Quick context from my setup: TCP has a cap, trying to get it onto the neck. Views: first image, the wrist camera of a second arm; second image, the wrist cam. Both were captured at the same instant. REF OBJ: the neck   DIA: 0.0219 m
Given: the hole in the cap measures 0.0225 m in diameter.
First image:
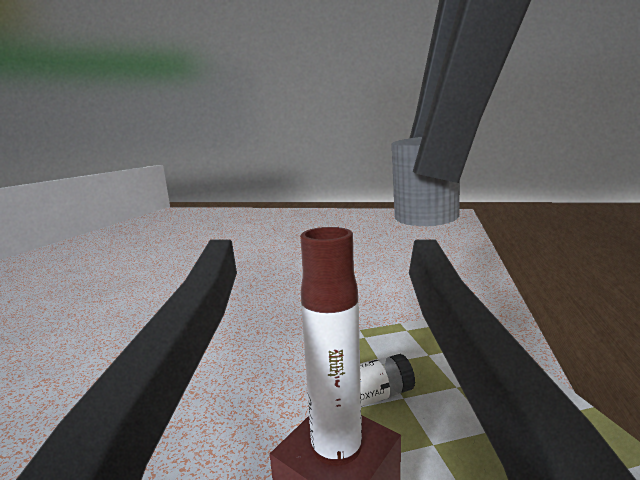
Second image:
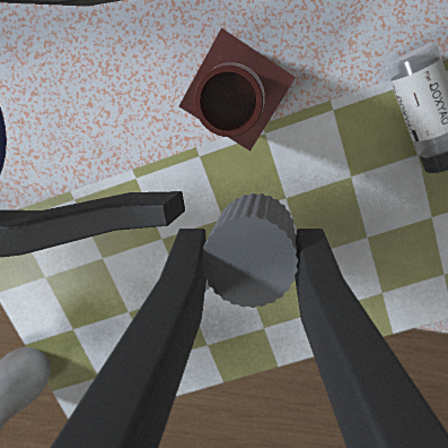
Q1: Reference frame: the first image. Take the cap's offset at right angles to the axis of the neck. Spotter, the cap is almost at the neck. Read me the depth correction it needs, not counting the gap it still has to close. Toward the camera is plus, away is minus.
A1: +10 mm

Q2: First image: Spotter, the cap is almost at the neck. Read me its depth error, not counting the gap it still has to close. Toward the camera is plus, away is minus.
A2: -10 mm

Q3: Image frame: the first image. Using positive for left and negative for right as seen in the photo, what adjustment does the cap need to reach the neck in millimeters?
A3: +41 mm

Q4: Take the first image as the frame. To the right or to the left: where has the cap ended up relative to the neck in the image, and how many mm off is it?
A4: To the right, 41 mm

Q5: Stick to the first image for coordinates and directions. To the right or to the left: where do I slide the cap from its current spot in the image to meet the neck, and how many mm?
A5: To the left, 41 mm

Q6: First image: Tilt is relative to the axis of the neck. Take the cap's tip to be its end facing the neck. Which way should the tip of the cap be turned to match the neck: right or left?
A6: Left

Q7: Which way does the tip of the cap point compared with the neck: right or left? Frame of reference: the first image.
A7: Right

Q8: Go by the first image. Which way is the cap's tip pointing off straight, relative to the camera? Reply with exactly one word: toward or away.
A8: away

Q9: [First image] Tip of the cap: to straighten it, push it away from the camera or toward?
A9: Toward
